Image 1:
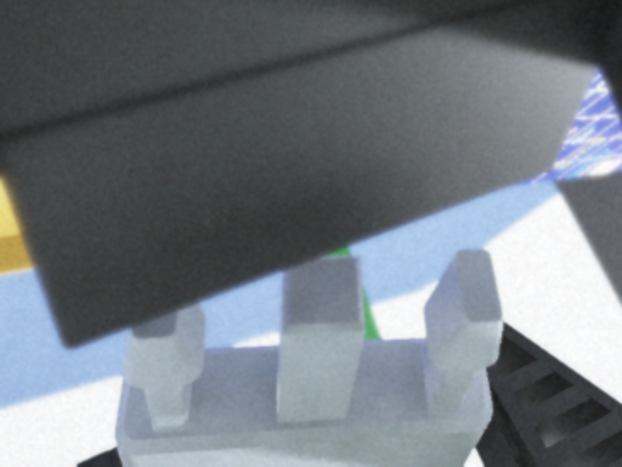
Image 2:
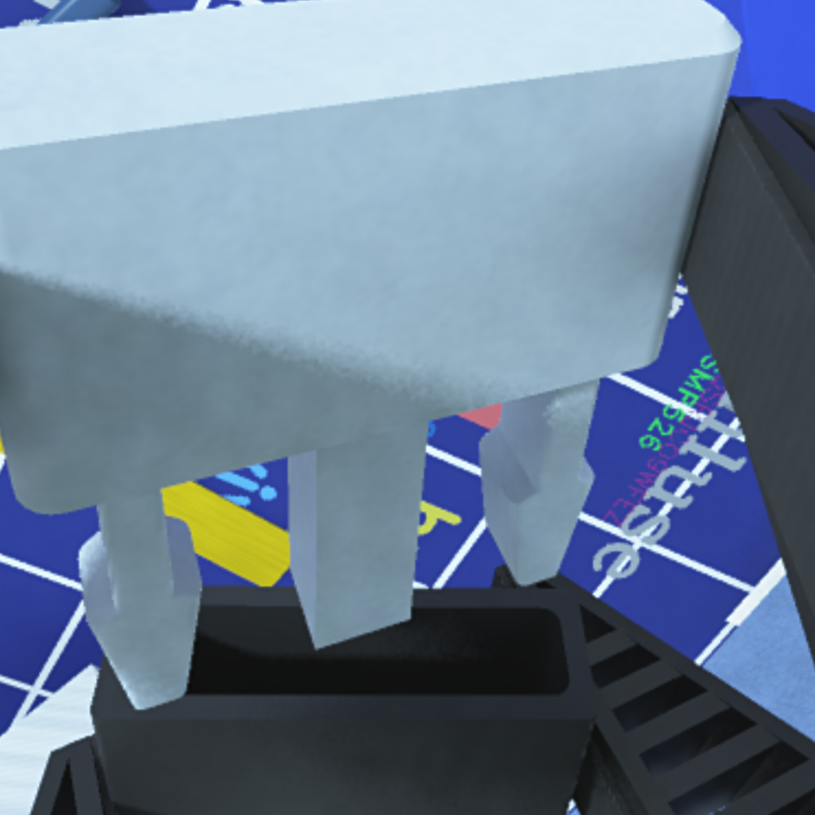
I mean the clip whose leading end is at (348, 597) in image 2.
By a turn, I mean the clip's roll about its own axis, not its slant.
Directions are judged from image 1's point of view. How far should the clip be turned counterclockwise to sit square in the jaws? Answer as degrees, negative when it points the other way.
20

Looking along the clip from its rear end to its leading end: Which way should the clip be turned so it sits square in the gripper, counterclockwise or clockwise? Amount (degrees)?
clockwise, 20 deg

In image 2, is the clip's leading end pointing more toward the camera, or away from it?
away
